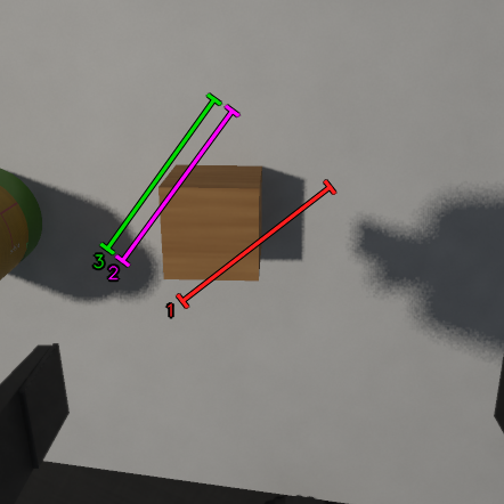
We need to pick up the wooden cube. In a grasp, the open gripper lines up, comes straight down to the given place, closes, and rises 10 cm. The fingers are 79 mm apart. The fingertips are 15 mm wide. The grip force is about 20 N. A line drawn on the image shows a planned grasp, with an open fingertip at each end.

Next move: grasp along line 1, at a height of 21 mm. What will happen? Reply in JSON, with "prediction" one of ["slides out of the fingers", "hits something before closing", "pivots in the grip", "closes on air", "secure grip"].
{"prediction": "slides out of the fingers"}
